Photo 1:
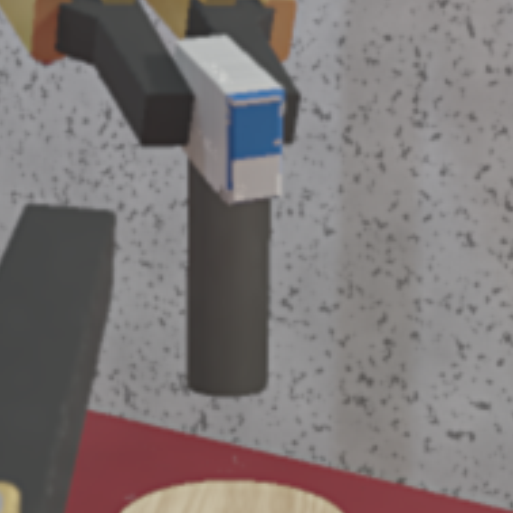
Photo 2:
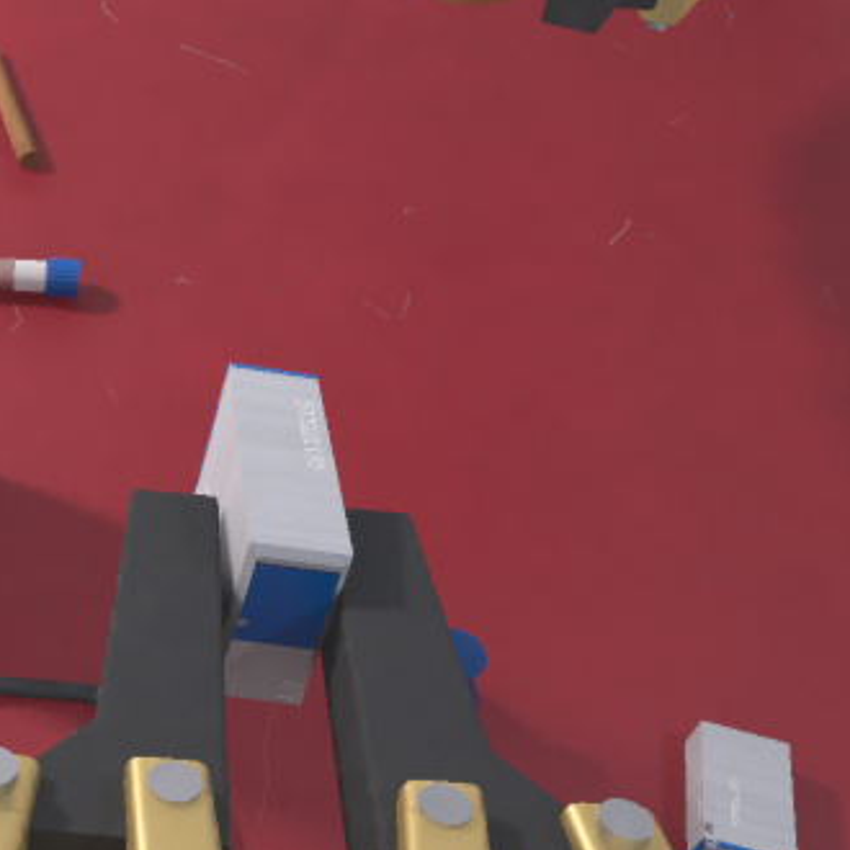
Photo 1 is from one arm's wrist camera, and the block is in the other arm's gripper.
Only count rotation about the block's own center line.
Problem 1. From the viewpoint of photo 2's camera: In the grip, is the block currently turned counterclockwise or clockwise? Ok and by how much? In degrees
clockwise, 6°

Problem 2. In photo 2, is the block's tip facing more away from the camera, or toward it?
away

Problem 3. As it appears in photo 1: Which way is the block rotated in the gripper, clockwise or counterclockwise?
counterclockwise
